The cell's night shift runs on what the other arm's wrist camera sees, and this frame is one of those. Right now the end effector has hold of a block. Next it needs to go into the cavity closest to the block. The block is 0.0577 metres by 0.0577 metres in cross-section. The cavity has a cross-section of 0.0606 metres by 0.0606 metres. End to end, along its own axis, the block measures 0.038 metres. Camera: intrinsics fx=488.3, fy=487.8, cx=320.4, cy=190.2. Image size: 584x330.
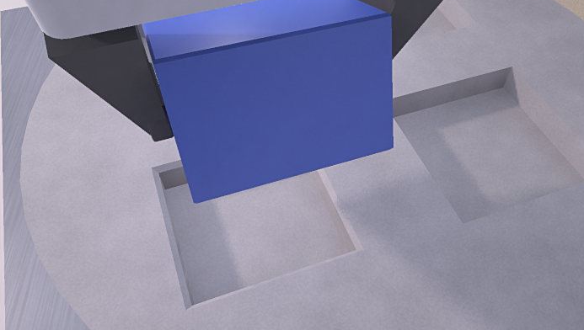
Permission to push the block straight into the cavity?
No. Swing the block's rear end 3° right and 21° to the near side, pivoting on its leading end. Shift the block 9.5 mm left. Then push it straight in.
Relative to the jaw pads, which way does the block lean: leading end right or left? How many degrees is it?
left, 1°
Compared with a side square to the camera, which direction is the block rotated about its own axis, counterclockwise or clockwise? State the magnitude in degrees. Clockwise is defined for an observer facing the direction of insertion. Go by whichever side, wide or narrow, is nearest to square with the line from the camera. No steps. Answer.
counterclockwise, 12°
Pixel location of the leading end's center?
(270, 134)
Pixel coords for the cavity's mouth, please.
(251, 206)
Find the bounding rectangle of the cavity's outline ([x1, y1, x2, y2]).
[157, 131, 356, 303]
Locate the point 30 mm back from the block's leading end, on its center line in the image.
(254, 41)
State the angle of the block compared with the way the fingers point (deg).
32°
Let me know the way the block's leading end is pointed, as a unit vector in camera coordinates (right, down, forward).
[0.10, 0.83, 0.55]
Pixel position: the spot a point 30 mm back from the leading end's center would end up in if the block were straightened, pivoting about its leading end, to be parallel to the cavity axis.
(264, 59)
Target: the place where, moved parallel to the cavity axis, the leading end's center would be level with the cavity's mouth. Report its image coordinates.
(276, 202)
